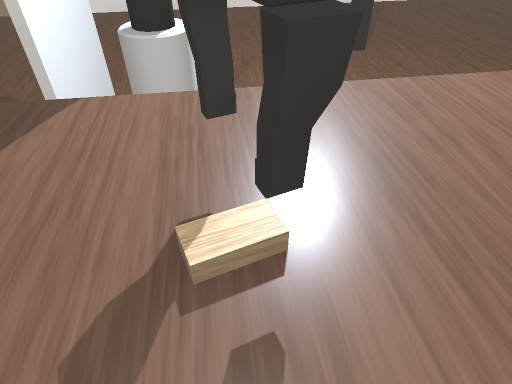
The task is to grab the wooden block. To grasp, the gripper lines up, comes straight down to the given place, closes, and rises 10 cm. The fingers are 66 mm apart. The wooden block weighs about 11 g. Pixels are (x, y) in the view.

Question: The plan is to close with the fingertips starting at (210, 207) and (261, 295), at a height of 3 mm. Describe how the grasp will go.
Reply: It's held firmly, and lifts cleanly.
